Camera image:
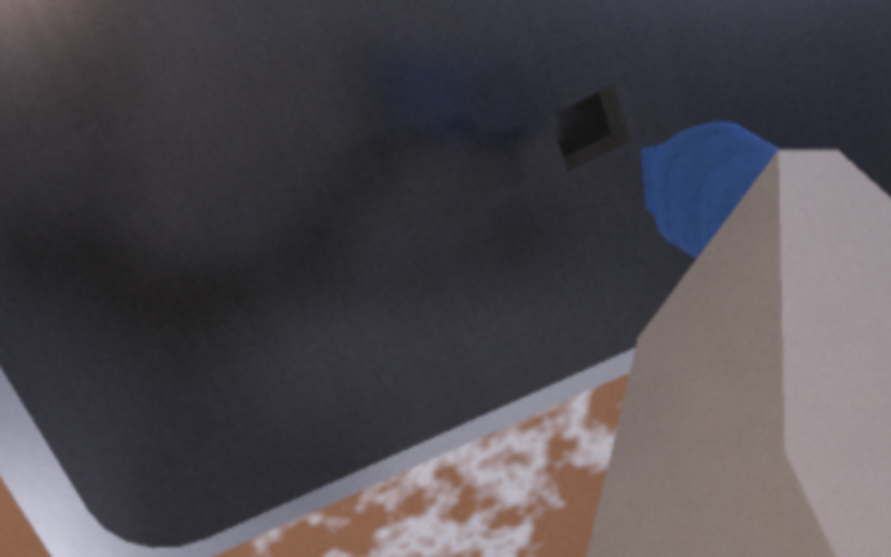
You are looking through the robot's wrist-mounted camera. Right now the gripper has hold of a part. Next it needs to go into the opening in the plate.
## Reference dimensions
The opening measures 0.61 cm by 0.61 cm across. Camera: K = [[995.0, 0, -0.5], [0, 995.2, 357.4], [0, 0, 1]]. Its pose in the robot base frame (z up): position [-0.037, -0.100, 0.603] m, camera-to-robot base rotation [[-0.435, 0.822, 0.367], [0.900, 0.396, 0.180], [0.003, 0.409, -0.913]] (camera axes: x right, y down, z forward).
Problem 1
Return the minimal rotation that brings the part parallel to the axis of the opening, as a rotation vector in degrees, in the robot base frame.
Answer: [-9, -6, 0]
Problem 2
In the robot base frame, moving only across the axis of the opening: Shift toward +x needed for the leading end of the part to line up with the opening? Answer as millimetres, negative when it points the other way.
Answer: -1
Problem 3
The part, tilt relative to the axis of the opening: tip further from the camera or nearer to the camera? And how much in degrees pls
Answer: 10° further
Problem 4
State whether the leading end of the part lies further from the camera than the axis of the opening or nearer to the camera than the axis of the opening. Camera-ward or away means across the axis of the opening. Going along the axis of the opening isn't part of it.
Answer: further
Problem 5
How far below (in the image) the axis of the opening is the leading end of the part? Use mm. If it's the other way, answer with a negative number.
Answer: 1
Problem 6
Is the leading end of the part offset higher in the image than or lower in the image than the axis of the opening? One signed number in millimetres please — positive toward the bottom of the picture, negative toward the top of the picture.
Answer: 1
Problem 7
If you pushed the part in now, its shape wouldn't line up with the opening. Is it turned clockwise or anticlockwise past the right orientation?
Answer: It's turned clockwise past it.
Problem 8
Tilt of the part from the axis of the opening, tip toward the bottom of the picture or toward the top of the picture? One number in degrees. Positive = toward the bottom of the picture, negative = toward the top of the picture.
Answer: -5
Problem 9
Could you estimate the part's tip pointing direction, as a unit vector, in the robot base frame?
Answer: [-0.10, 0.16, -0.98]
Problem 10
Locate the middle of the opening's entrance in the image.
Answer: (590,128)
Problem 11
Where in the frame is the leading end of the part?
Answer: (678,170)
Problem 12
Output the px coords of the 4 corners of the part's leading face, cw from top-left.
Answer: (639,148), (712,130), (716,191), (645,208)
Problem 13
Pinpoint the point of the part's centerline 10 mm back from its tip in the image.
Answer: (734,203)
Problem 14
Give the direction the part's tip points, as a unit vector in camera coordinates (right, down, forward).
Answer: [0.18, -0.42, 0.89]
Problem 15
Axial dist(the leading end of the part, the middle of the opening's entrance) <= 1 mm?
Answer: no
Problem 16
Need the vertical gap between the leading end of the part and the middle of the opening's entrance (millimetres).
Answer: 12
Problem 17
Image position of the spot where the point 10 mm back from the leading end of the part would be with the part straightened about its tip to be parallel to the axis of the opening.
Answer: (761,201)
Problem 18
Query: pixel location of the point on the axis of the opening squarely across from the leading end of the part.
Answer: (670,158)
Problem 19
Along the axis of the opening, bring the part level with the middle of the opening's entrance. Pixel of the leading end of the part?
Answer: (597,139)
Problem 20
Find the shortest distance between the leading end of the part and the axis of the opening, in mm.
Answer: 1
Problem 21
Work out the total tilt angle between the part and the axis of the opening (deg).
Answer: 11
